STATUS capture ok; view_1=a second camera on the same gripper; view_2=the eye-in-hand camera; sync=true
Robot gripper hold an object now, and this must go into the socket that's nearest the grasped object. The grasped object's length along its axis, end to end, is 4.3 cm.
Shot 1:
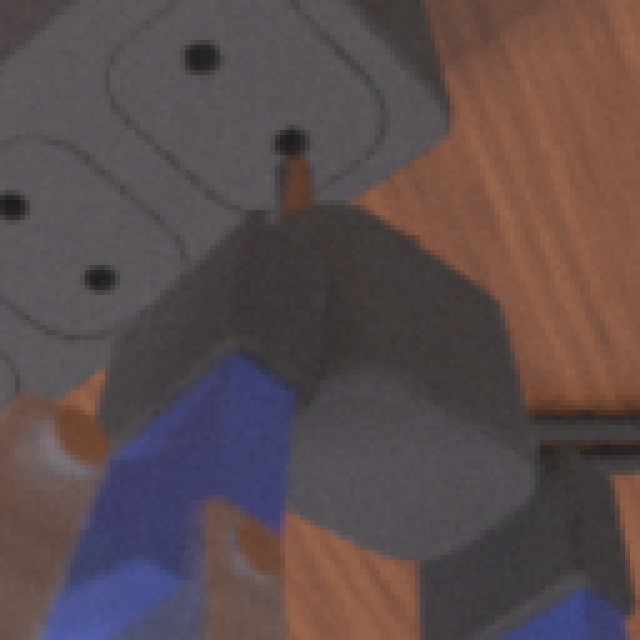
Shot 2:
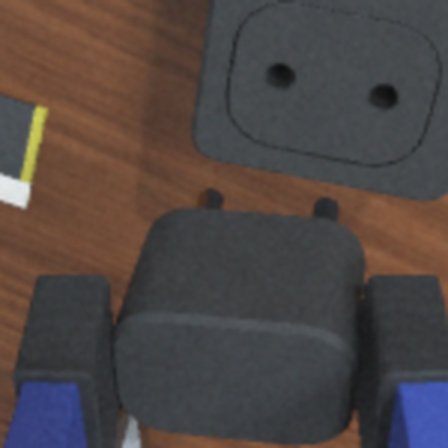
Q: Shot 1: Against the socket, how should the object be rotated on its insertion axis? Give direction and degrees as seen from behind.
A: Clockwise 9°
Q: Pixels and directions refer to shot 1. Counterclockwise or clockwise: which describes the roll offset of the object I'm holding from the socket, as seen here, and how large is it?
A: Counterclockwise, 9°.
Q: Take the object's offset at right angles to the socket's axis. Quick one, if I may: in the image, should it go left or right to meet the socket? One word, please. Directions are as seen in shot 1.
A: left
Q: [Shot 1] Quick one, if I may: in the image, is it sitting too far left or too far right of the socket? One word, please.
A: right
